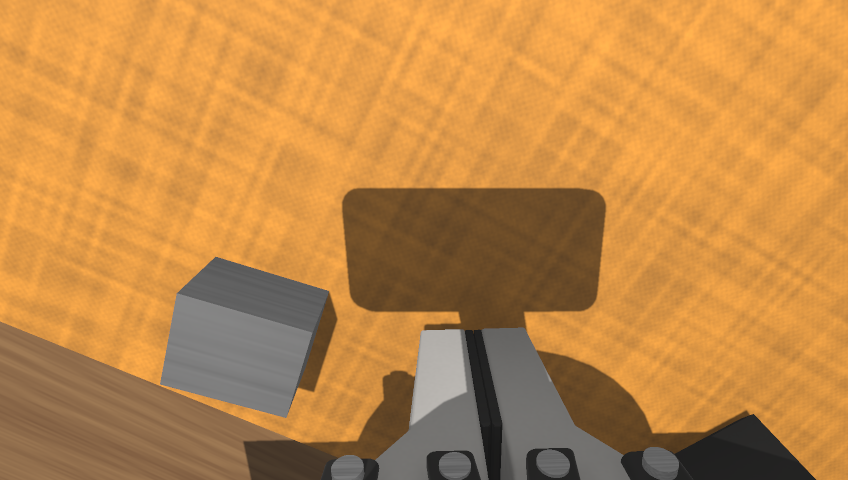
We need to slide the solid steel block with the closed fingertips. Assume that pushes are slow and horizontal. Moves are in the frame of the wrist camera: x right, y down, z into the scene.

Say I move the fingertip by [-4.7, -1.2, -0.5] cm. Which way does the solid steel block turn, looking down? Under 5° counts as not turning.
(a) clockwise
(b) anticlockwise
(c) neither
b

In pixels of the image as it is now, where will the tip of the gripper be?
[260, 317]

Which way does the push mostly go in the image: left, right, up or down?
left

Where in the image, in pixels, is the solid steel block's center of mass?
[249, 334]

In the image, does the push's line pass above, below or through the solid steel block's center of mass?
Above it

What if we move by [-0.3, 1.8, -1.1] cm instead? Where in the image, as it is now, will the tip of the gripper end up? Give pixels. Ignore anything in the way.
[463, 465]

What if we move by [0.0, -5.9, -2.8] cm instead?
[489, 60]
